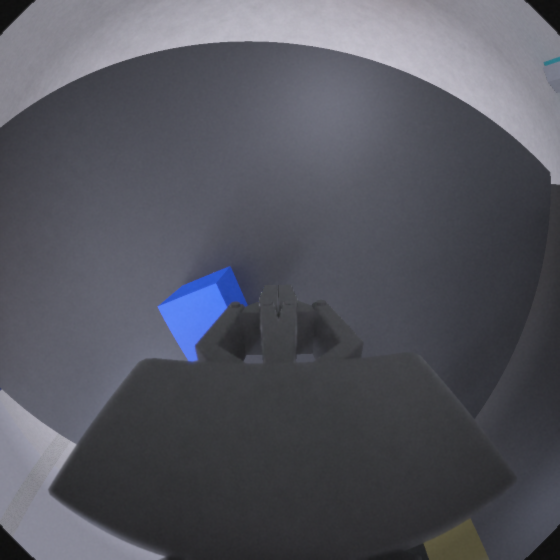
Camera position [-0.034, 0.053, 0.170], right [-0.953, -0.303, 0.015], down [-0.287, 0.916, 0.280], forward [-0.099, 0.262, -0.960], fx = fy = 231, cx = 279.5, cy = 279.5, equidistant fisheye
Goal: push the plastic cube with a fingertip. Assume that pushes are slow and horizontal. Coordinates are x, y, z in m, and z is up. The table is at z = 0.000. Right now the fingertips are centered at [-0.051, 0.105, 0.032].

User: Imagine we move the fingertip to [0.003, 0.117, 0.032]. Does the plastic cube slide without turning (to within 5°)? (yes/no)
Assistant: no

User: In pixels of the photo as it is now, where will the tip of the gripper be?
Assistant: [194, 295]

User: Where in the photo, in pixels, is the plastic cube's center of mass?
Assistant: [209, 312]

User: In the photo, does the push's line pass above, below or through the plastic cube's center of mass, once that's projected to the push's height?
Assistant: Above it
